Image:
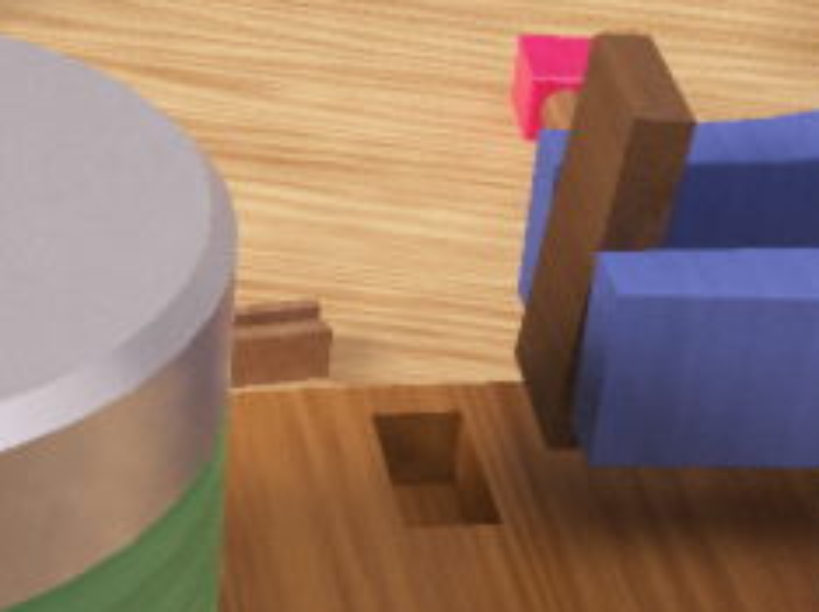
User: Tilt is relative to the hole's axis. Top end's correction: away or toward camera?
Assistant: away
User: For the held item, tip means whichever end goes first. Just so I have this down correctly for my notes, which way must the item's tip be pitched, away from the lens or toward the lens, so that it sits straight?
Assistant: Toward
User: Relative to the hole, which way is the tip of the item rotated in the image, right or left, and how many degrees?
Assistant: Left, 5 degrees
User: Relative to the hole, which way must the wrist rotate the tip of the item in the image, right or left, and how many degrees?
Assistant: Right, 5 degrees
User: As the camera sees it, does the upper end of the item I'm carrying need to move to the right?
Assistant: No
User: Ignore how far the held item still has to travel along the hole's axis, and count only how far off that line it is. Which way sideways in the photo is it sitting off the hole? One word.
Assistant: right
